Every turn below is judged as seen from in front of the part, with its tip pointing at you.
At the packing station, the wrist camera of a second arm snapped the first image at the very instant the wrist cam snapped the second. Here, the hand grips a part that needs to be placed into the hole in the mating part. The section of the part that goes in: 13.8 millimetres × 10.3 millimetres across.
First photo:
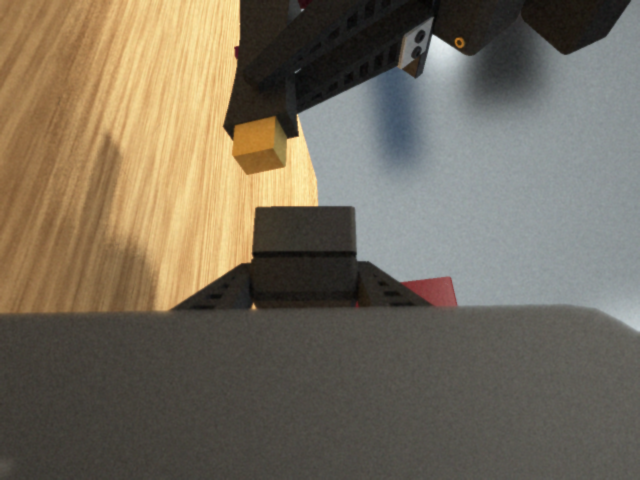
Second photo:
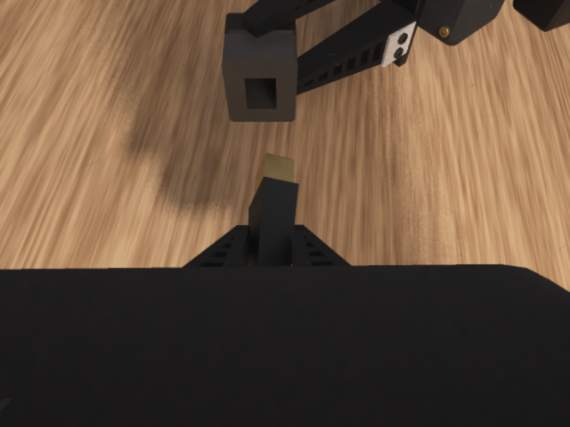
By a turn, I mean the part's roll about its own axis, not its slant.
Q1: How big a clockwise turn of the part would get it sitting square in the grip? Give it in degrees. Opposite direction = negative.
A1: 16

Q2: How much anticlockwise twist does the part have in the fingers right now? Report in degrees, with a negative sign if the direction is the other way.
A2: 16
